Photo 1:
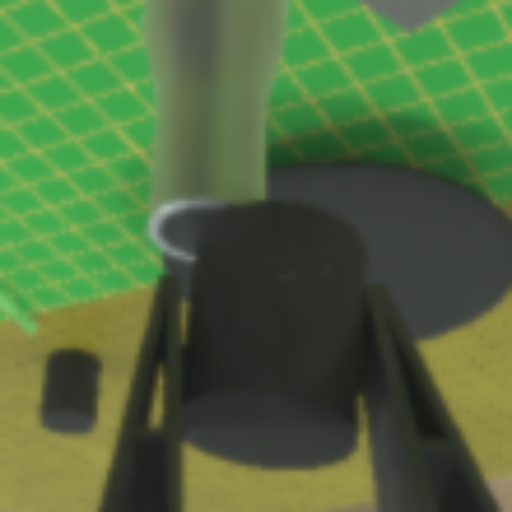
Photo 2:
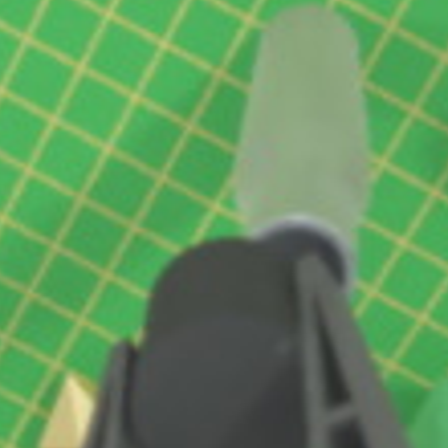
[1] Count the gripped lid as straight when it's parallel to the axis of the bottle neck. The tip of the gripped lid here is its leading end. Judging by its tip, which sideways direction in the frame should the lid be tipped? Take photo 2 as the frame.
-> Right

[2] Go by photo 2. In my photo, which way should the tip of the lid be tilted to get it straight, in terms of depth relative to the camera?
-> Toward the camera

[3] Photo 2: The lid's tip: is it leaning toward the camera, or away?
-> away

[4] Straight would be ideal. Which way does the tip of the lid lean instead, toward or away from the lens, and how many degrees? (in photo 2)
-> Away from the lens, 2.4°

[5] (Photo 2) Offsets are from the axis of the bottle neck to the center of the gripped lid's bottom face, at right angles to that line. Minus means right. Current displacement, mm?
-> 6.9 mm

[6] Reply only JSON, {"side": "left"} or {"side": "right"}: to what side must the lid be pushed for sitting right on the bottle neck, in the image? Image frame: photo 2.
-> {"side": "right"}

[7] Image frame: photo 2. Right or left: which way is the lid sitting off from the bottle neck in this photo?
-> left

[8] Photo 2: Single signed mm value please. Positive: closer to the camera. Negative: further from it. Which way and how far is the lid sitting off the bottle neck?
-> -5.5

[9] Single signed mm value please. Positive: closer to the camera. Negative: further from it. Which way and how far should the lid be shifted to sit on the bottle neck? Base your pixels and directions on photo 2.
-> 5.5
